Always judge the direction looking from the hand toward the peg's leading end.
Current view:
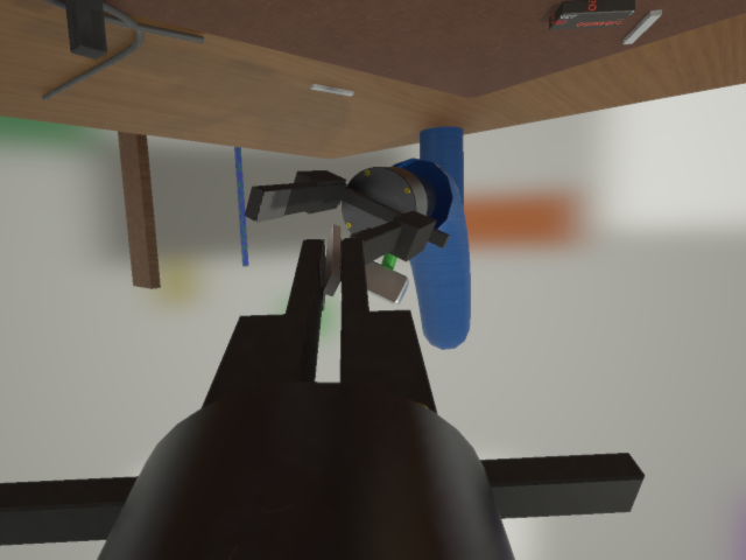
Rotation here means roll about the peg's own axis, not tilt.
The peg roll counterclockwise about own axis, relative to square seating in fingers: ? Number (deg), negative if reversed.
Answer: -26
